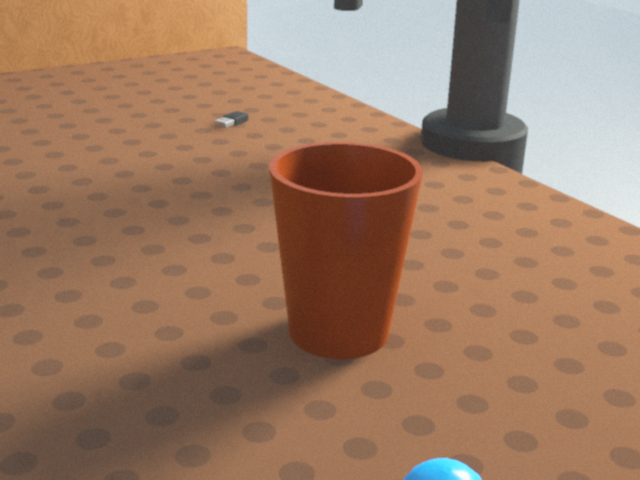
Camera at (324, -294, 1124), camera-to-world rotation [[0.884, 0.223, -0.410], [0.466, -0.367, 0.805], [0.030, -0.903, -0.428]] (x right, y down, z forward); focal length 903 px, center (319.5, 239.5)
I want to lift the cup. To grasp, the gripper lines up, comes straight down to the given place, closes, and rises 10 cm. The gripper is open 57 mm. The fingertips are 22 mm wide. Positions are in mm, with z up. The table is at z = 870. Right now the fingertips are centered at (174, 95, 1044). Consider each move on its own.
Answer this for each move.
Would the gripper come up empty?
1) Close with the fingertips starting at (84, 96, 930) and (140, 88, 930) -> No
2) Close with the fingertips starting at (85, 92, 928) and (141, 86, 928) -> No
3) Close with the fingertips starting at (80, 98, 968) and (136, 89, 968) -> Yes
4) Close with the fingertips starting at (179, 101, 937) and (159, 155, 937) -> Yes
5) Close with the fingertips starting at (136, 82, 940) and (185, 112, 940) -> No
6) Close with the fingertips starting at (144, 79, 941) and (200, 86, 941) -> No
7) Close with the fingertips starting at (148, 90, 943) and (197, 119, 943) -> No
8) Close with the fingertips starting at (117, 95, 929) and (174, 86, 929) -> Yes
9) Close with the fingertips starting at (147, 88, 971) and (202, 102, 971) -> Yes
